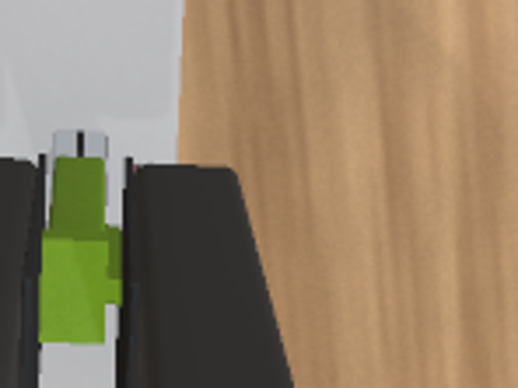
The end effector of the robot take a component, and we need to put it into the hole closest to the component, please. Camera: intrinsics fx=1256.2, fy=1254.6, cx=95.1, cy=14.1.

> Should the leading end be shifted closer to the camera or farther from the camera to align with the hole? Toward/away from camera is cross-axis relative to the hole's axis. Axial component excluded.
Closer
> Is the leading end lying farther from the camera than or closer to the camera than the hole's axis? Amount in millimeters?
1.8 mm farther
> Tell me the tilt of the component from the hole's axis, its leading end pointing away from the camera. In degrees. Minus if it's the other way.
-3
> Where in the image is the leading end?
(78, 193)
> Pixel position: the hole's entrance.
(79, 171)
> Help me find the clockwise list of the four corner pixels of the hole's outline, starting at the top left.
(52, 129), (108, 130), (105, 212), (50, 210)
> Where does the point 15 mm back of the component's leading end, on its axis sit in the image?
(75, 260)
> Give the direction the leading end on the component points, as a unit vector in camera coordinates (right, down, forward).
[0.01, -0.26, 0.97]
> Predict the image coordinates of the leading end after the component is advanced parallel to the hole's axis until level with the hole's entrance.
(78, 188)
